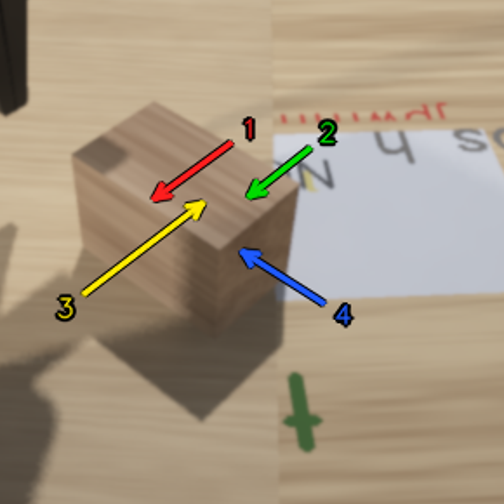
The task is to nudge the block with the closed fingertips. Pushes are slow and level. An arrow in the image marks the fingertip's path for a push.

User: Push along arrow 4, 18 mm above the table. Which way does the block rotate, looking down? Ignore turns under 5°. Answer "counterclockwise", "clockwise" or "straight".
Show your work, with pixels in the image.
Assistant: The push goes from [323, 302] to [243, 252].
In the image, it goes mostly left.
The center of mass is at [183, 217].
The push's line passes through the center of mass.
Pushing left, through the center of mass, slides it with almost no turn.
Answer: straight
